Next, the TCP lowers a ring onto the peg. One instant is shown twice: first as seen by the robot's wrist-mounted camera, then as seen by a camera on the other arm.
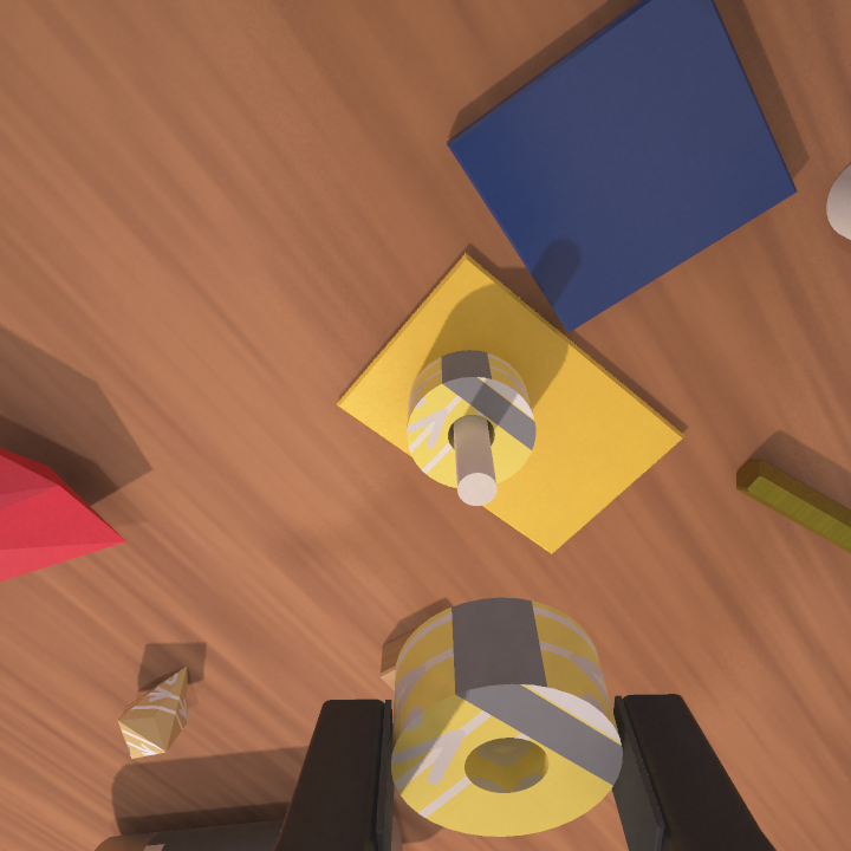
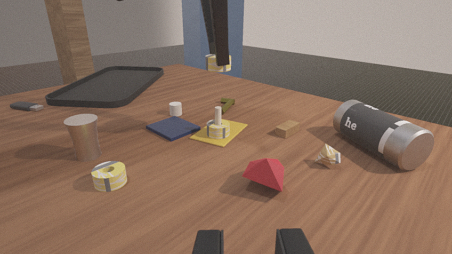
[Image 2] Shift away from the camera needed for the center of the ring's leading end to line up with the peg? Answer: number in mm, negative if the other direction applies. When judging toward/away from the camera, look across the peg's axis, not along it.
0.1

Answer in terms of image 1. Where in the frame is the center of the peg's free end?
(477,489)

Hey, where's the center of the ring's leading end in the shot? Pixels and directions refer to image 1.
(496,673)

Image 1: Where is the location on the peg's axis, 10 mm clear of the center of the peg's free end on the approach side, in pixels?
(480,522)

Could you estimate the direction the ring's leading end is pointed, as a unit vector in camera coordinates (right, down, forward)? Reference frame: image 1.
[-0.02, -0.48, 0.88]

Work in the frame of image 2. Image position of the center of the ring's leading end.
(218,69)

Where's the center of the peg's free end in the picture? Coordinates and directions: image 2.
(218,107)

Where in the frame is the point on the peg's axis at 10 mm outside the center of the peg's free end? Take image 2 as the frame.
(218,98)

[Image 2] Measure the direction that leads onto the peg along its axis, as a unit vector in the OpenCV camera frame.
[-0.01, 0.91, 0.41]

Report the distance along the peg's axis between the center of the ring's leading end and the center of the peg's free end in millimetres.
42.6 mm

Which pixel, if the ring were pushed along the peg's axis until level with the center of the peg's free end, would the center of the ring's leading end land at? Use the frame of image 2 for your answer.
(218,107)

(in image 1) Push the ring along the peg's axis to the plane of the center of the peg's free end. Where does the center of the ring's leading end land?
(476,489)
